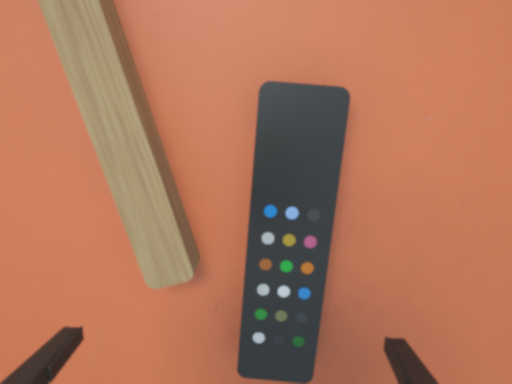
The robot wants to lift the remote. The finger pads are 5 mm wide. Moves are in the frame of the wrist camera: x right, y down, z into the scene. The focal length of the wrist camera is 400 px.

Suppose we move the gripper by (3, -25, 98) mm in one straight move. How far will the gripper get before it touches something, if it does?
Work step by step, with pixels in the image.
Path of the gripper's tip: (232, 337) to (248, 231)
Height above the table: 119 mm to 17 mm
After 95 mm, a finger hits the hammer at (159, 228).
Answer: About 95 mm
